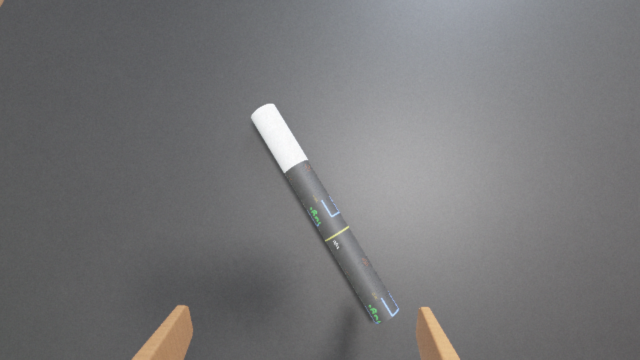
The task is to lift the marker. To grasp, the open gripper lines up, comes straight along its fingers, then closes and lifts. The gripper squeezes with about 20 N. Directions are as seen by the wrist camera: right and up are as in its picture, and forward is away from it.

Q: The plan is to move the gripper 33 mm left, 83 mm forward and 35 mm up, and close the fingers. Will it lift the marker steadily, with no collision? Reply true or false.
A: false

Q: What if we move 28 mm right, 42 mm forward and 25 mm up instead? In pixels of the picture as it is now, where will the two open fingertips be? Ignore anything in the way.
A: (281, 232) and (451, 232)

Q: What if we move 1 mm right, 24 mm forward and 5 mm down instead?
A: (213, 308) and (404, 309)

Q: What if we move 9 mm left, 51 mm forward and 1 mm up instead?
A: (209, 277) and (370, 278)

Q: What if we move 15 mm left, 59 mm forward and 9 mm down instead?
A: (203, 290) and (356, 291)
